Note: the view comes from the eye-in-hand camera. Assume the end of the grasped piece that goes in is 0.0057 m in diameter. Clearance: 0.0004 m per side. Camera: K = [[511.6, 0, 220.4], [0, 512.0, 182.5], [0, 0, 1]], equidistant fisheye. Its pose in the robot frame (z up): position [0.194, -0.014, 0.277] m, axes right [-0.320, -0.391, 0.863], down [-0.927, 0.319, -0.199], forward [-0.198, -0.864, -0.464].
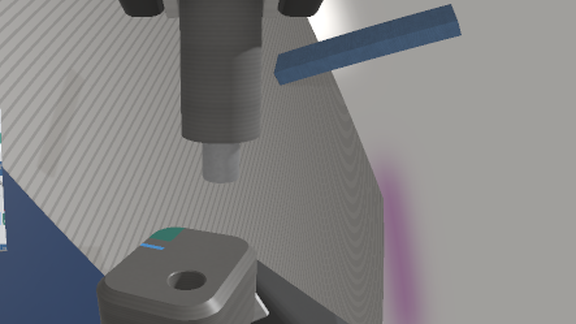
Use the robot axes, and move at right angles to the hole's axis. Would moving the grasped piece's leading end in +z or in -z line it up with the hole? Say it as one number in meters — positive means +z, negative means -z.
-0.006
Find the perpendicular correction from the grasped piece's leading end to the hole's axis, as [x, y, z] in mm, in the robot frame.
[2.3, 0.0, -6.1]
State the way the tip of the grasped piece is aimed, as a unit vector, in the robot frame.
[-0.94, 0.01, -0.34]
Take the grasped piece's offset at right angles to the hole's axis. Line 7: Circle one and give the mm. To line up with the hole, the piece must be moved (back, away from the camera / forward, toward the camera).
Back, away from the camera, 3 mm
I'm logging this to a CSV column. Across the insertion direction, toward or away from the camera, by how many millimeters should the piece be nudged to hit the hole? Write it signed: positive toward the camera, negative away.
-3
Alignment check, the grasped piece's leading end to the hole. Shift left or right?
Left
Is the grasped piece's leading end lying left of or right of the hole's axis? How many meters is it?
Right, 0.006 m
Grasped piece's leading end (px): (220, 177)
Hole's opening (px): (186, 279)
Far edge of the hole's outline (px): (186, 270)
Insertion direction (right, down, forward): [0.00, 0.94, 0.35]
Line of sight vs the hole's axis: 59°
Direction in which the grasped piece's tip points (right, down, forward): [0.00, 0.94, 0.33]
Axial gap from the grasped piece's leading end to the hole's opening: 0.020 m
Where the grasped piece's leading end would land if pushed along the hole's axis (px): (221, 287)
